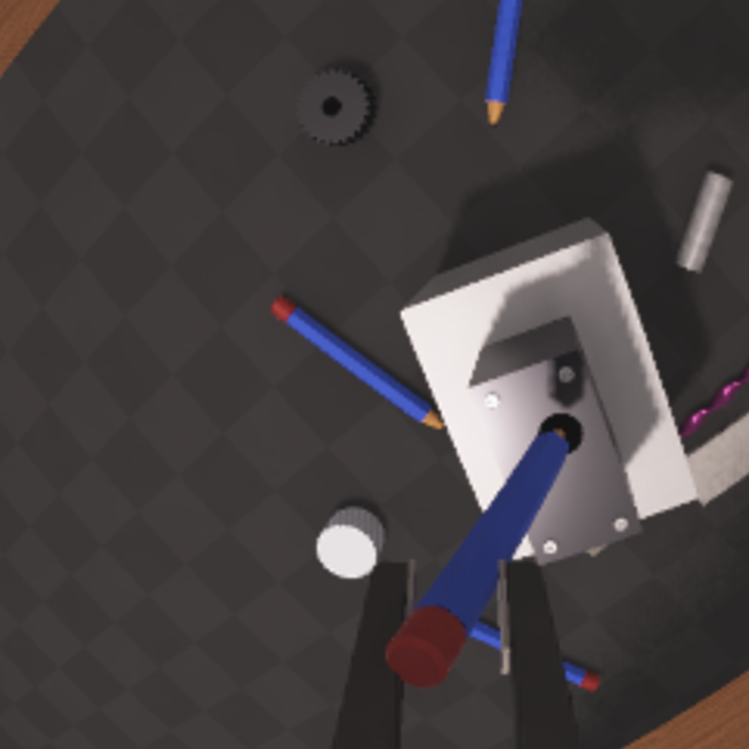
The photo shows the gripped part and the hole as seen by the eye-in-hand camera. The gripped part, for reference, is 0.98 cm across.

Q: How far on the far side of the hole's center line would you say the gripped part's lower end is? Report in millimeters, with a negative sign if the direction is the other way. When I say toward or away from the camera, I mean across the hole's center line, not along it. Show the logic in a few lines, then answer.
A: Leading end at [561, 430], hole at [560, 434]
Gap along the axis ≈ 8.9 mm
Pushed straight in, it lands at [560, 420]
Its miss has a component of 14.3 px towards the camera
Scale that way ≈ 3.36 px/mm
Offset = 14.3 / 3.36 = 4.3 mm
Final answer: -4.3
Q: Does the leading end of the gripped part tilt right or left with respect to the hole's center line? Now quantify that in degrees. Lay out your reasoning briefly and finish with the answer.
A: Leading end at [561, 430]
50 mm back along its center line: [511, 512]
If it were straight, that would be at [567, 513]
The difference has a component of 55.4 px left
At about 4.89 px/mm, that's 55.4 / 4.89 = 11.3 mm
Its rear end leans asin(11.3 / 50) = 13° that way, so its leading end points right
Final answer: 13° right
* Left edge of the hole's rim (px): [538, 436]
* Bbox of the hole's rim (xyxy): [538, 413, 583, 455]
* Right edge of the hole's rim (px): [583, 432]
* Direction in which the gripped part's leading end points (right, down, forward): [0.33, -0.16, 0.93]
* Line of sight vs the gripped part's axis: 23°
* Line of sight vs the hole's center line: 20°
